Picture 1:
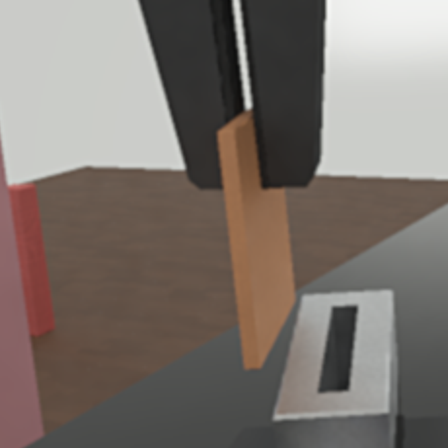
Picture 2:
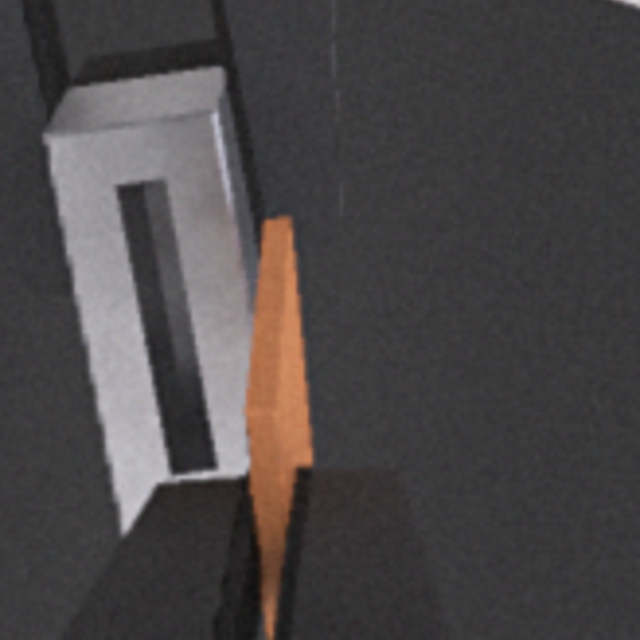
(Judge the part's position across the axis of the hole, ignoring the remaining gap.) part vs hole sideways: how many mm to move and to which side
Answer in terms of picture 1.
9 mm, right
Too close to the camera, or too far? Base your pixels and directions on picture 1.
Too far.
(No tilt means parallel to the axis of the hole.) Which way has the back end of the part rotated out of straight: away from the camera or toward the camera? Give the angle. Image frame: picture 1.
Away from the camera, 4°
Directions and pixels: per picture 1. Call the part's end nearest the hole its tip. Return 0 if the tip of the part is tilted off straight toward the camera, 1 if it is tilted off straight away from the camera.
0
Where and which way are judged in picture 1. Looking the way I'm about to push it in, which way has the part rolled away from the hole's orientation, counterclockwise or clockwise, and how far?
Clockwise, 5°.
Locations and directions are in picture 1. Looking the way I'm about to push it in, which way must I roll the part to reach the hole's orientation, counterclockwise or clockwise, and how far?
Counterclockwise, 5°.
